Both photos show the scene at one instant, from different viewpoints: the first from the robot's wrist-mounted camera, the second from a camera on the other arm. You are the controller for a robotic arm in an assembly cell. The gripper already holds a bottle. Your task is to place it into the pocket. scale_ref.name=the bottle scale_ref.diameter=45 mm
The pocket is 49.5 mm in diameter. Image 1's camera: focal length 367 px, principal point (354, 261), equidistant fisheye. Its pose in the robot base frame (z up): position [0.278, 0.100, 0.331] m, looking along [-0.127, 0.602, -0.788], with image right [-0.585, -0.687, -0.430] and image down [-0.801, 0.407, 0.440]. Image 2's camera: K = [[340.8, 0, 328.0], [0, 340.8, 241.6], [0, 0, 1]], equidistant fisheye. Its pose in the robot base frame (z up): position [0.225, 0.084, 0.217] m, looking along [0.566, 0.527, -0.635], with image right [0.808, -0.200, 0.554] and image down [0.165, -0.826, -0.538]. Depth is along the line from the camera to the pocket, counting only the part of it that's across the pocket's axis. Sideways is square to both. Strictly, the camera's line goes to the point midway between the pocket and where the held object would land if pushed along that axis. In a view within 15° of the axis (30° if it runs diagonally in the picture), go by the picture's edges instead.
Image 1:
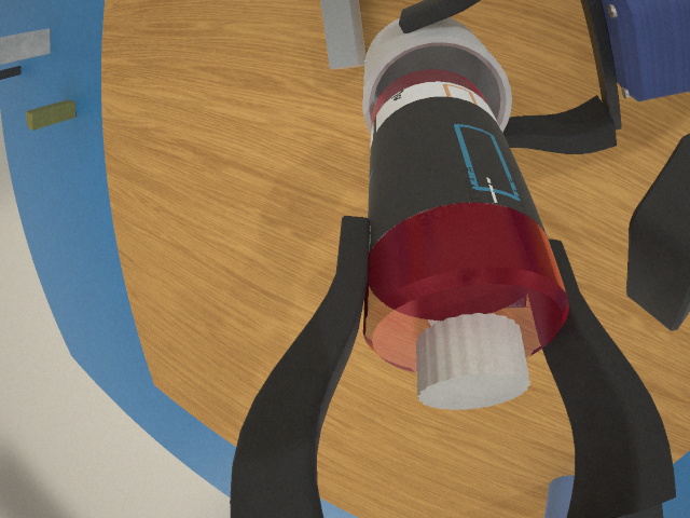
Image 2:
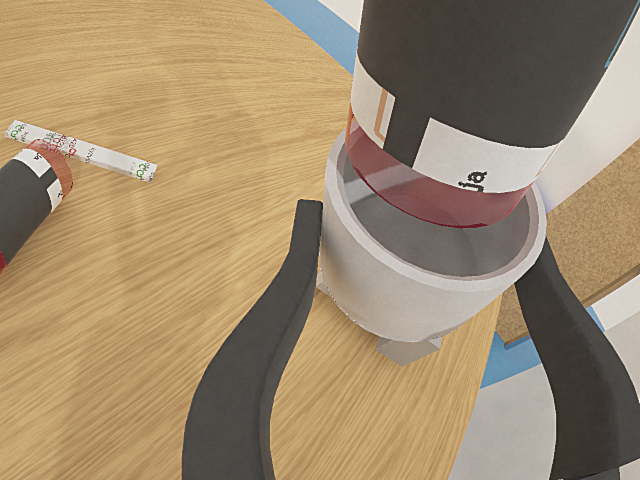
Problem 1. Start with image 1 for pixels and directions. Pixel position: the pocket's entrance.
(439, 108)
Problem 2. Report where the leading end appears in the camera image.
(430, 121)
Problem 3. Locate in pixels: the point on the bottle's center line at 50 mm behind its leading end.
(449, 211)
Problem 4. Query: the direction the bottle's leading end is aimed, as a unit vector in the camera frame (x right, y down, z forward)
[0.05, -0.78, 0.63]
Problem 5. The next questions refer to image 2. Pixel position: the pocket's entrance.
(445, 180)
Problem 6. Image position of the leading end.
(436, 156)
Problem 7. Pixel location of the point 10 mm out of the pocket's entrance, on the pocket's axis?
(459, 150)
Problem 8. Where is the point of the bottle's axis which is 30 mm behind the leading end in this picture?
(478, 47)
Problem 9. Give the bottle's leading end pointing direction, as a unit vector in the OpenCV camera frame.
[-0.07, 0.53, 0.85]
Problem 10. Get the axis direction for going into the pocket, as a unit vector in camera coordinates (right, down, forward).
[-0.06, 0.51, 0.86]
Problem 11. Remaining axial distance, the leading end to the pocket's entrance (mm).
3 mm
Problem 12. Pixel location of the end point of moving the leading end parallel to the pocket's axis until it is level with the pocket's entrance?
(432, 163)
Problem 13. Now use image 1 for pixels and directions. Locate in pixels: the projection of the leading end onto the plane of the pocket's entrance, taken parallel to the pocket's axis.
(429, 118)
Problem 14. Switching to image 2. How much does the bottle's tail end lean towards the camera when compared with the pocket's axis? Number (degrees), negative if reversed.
-1
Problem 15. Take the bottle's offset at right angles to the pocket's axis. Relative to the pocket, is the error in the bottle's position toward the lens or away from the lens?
Away from the lens
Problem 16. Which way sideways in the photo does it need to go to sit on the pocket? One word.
right
